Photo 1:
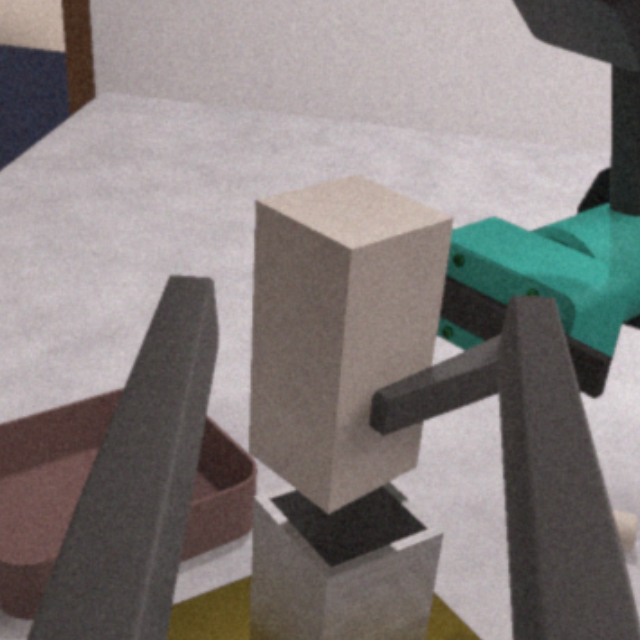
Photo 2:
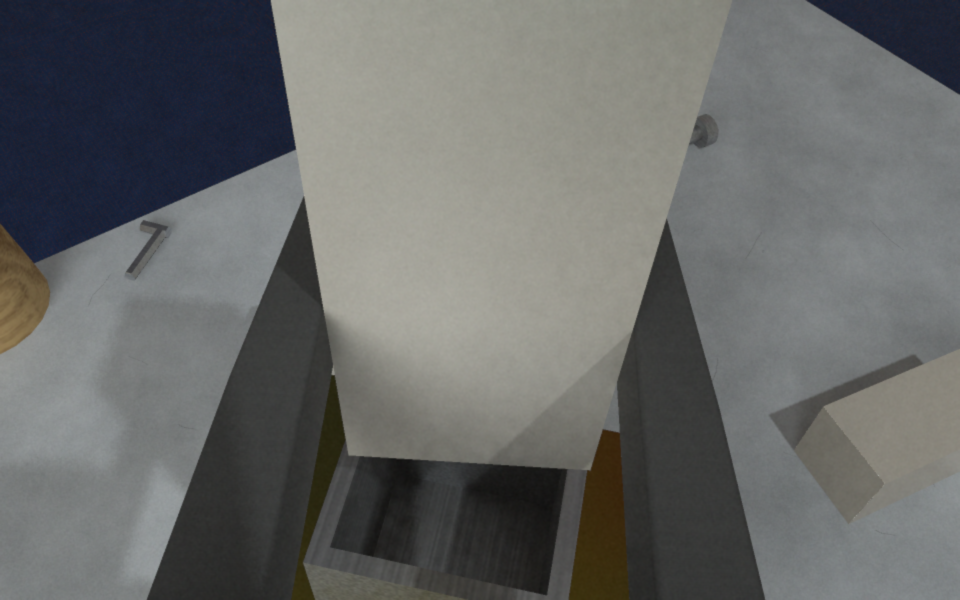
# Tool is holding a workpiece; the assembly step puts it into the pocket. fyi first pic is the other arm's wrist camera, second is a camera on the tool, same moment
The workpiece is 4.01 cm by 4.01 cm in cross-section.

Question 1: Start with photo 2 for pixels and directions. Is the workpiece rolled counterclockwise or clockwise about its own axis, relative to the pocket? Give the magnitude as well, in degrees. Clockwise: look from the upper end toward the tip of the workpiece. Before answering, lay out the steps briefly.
Across its tip, its midline runs from [364, 355] to [586, 369]
Matched to the pocket, that would run from [368, 341] to [585, 384]
So it's rolled about 9° counterclockwise
Answer: Counterclockwise, 9 deg

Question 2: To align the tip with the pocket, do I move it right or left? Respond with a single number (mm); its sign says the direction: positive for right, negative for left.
-1.6

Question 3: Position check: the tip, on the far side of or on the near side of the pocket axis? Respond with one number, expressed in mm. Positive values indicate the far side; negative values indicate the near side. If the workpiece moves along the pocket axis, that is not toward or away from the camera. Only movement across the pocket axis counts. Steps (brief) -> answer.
Photo 2: tip at [475, 362], pocket at [461, 472]
Photo 1: tip at [332, 460], pocket at [347, 513]
Let g be the gap along the axis, d the offset away from photo 2's camera, and s the offset to the right in photo 2
s ≈ 1.6 mm
In photo 2 it looks 19.4 mm out along the axis: 0.45 g + 0.89 d - 0.01 s = 19.4
In photo 1 it looks 17.3 mm out along the axis: 0.77 g - 0.46 d + 0.43 s = 17.3
Solving: g = 26.6 mm, d = 8.4 mm
Answer: 8.4

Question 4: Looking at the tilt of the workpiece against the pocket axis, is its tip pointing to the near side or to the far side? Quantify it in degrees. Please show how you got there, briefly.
Tip at [475, 362]
50 mm back along its center line: [488, 154]
If it were straight, that would be at [487, 154]
The difference has a component of 0.0 px to the far side
At about 5.07 px/mm, that's 0.0 / 5.07 = 0.0 mm
Its upper end leans asin(0.0 / 50) = 0° that way
Answer: 0 deg
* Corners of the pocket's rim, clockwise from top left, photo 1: [268, 498], [362, 467], [428, 529], [330, 567]
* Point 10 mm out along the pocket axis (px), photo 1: [350, 491]
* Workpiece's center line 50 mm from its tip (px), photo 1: [344, 329]
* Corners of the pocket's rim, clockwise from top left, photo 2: [389, 368], [577, 405], [547, 595], [329, 547]
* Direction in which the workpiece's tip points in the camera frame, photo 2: [-0.03, 0.62, 0.79]
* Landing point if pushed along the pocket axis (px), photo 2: [471, 435]
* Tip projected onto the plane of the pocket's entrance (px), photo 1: [327, 521]
